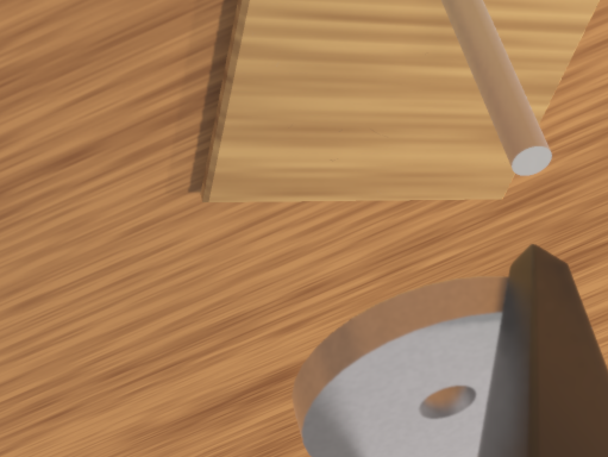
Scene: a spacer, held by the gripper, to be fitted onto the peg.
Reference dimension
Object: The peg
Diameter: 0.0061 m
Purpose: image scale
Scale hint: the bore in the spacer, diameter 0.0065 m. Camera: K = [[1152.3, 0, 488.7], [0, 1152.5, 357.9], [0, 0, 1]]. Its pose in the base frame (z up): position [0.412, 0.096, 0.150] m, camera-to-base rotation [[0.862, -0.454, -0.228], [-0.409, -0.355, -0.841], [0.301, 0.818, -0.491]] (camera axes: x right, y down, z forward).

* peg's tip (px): (531, 161)
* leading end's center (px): (434, 365)
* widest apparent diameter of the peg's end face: 42 px
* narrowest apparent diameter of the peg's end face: 26 px
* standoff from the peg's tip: 39.7 mm
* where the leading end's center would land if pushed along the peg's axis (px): (348, 109)
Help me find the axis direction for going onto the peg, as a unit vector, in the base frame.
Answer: [0.00, 0.00, -1.00]
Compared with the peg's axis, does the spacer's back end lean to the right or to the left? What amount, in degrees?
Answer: 1° right
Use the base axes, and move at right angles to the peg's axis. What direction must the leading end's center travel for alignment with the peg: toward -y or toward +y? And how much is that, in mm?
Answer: 27.7 mm -y
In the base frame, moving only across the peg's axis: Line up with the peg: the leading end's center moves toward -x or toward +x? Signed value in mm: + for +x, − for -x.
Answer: 14.8
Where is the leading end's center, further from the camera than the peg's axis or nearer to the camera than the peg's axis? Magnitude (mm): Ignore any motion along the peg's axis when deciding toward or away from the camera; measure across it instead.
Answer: 23.8 mm nearer
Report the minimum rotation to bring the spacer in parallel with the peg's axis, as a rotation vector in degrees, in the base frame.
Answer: [0, -1, 0]
